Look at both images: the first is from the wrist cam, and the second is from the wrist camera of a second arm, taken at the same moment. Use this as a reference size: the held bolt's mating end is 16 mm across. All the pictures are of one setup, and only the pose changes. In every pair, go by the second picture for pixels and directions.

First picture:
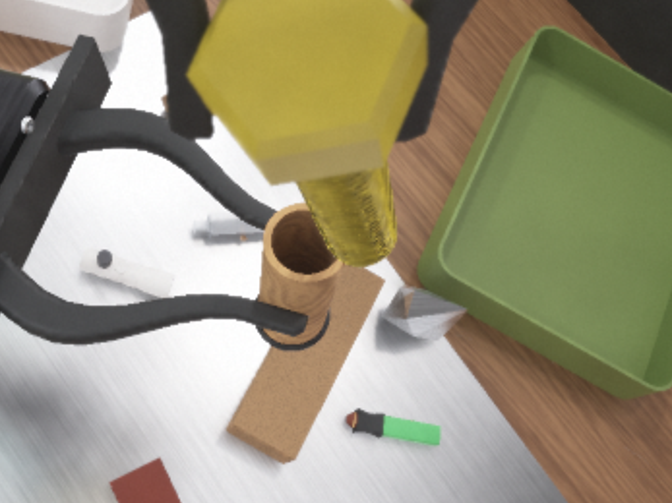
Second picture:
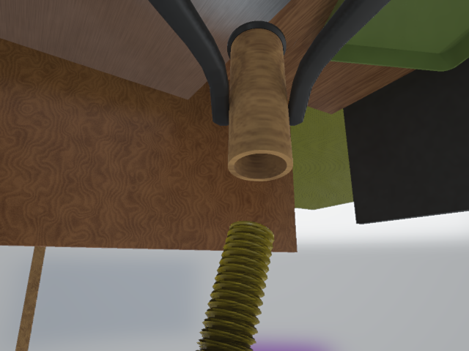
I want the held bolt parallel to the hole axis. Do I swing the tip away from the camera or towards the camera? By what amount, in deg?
Towards, 11 degrees

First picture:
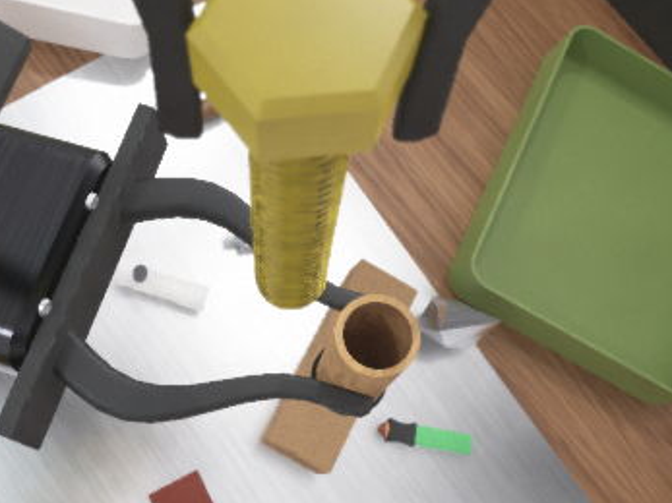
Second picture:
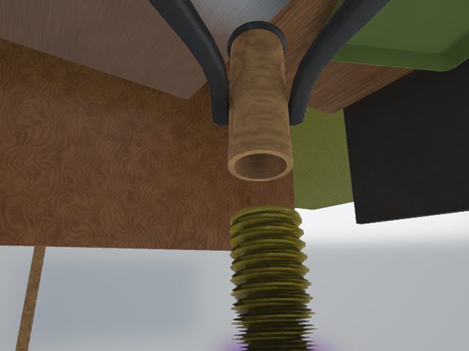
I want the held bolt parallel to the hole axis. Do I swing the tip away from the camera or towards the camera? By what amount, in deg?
Towards, 2 degrees

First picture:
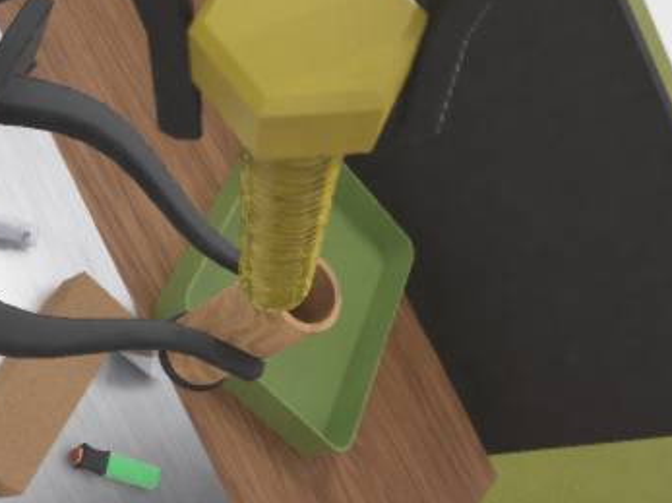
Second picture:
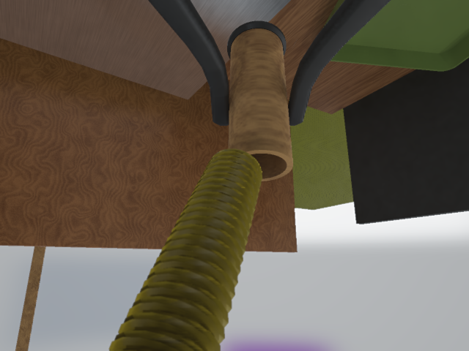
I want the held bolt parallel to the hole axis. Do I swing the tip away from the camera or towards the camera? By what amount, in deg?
Towards, 29 degrees

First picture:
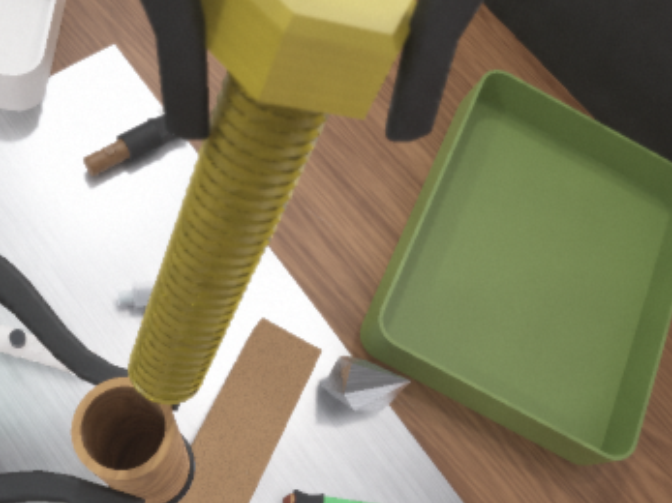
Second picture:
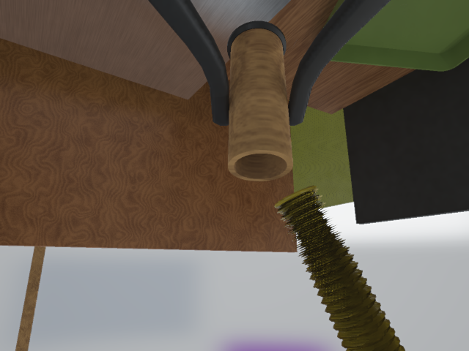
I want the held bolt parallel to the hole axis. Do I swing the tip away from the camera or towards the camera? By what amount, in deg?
Away, 14 degrees

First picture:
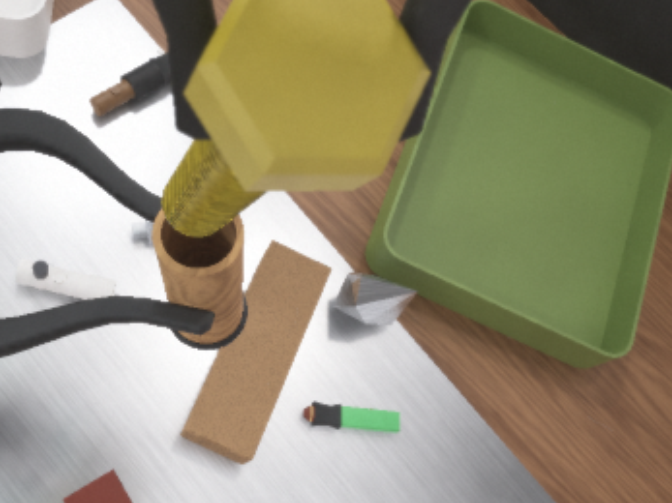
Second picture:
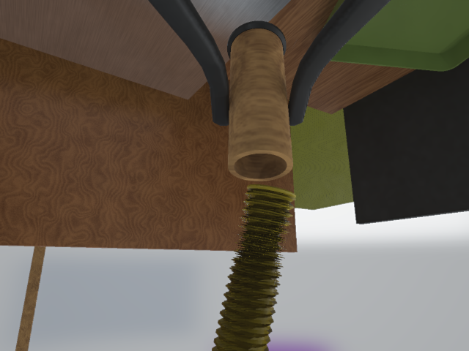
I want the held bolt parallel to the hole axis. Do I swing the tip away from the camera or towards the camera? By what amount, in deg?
Away, 15 degrees
